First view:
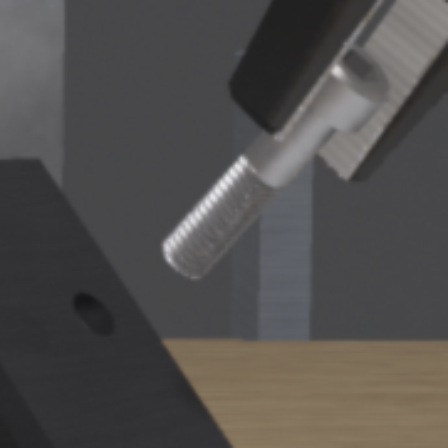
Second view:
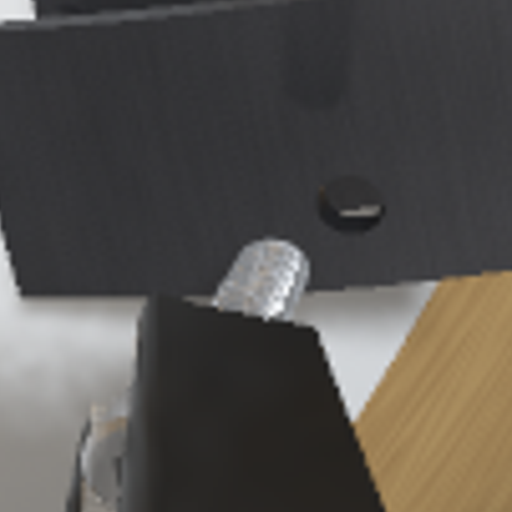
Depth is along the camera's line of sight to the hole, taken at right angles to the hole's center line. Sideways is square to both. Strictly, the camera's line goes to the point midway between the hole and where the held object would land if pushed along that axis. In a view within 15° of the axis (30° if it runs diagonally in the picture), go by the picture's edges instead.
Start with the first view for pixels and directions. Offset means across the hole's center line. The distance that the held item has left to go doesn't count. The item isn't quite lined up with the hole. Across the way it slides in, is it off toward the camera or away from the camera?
toward

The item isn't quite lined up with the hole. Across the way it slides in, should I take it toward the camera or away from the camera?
away

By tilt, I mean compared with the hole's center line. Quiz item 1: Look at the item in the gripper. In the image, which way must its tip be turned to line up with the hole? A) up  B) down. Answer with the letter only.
A

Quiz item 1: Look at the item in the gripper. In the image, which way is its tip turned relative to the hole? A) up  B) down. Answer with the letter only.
B

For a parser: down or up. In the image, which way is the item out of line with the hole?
down

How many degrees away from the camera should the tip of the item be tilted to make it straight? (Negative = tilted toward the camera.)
-2.6°
